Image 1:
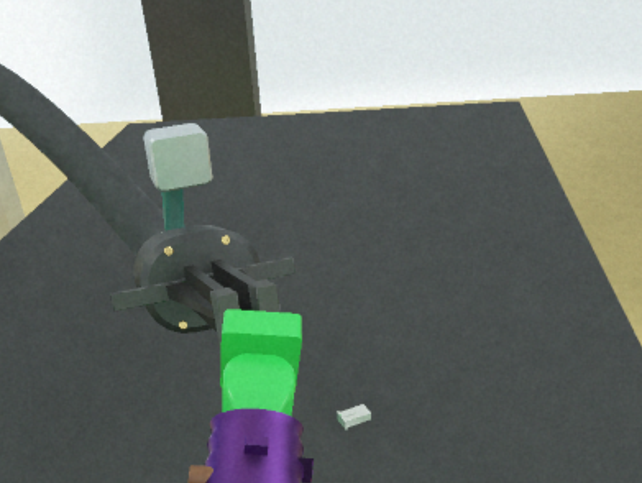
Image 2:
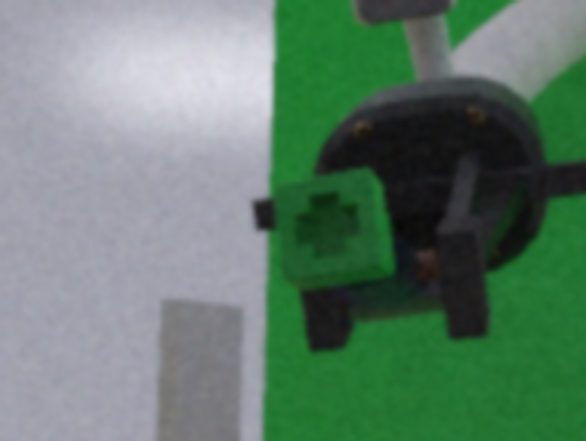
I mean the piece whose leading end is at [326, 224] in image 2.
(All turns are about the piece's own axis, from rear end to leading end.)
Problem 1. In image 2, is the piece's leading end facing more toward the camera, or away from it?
toward

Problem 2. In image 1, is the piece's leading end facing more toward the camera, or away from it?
away

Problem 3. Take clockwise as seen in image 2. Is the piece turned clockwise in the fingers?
no
